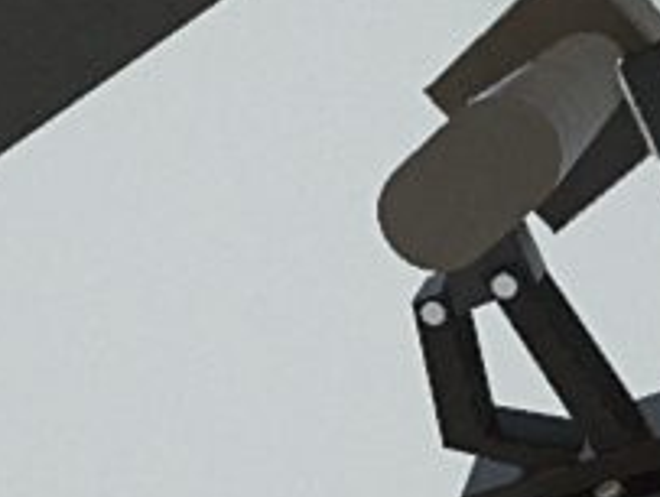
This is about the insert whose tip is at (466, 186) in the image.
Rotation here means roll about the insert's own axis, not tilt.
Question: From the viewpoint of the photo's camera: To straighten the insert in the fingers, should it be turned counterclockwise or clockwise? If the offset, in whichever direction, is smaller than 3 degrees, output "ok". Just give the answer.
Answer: Clockwise
